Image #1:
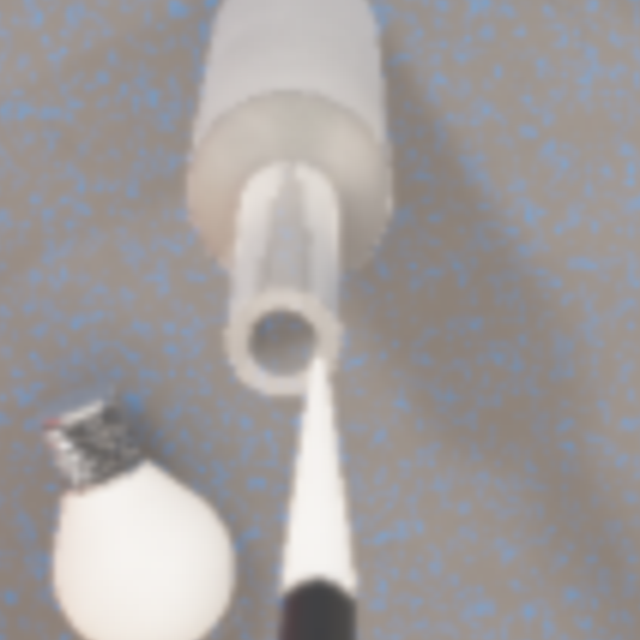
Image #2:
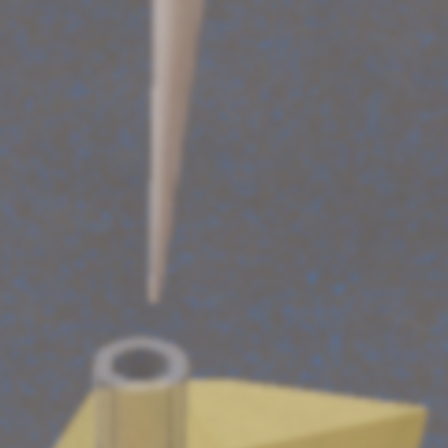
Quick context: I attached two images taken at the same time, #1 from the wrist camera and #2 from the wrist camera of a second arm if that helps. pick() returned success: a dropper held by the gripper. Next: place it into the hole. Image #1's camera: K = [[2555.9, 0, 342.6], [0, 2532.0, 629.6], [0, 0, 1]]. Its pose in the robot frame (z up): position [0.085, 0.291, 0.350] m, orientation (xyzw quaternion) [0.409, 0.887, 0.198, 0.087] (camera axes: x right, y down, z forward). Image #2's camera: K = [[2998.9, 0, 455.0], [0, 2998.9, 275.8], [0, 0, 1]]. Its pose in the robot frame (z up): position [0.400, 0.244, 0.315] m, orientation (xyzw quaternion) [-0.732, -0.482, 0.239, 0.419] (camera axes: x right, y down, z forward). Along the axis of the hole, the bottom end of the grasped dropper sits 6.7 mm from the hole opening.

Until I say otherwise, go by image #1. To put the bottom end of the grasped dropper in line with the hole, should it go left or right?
left

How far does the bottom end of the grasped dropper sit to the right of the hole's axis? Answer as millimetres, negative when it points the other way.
3.2

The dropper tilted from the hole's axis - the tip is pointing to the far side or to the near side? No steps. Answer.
near side

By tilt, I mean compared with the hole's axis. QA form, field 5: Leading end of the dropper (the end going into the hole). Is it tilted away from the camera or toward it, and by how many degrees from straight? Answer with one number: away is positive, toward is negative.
-4.4°

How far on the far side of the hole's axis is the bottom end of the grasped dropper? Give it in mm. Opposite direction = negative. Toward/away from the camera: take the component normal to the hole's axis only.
-0.2
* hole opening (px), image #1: [283, 343]
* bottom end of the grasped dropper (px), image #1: [318, 365]
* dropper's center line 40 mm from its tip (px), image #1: [318, 578]
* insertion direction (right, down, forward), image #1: [-0.01, -0.42, 0.91]
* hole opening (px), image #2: [141, 364]
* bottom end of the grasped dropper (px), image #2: [154, 299]
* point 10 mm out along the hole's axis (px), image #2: [140, 287]
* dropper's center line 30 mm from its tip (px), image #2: [174, 63]
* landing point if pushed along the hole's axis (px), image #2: [154, 349]
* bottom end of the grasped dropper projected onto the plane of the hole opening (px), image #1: [318, 341]
